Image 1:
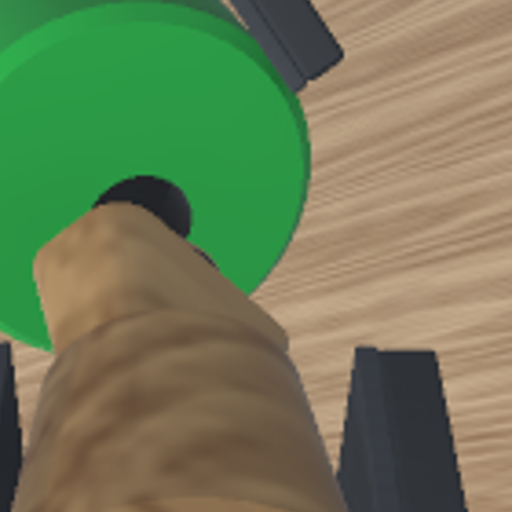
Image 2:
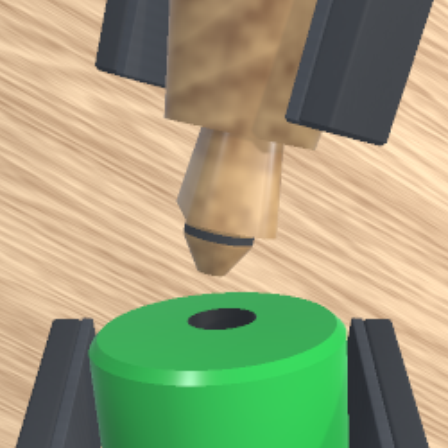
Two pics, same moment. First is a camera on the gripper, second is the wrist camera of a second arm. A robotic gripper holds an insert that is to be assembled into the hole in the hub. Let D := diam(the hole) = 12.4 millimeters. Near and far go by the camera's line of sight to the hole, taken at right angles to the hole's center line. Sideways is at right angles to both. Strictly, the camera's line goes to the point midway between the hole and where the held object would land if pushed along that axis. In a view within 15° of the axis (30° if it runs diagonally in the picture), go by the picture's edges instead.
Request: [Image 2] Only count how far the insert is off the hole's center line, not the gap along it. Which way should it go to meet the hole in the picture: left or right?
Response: Right

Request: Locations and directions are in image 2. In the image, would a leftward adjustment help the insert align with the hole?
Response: No

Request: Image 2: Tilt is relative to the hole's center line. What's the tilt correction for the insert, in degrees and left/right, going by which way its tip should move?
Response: 16° right

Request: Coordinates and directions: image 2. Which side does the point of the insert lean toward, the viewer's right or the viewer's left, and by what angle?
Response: The viewer's left, 16°
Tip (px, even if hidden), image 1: x=162, y=249
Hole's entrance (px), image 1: x=139, y=225
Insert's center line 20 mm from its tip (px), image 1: x=169, y=382
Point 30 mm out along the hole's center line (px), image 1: x=217, y=374
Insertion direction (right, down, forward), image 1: [-0.28, -0.55, 0.79]
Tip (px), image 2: x=211, y=272
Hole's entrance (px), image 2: x=222, y=318
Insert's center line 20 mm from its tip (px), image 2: x=235, y=155
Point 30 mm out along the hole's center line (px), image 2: x=209, y=144
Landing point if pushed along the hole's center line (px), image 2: x=214, y=321
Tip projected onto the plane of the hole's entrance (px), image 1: x=141, y=210
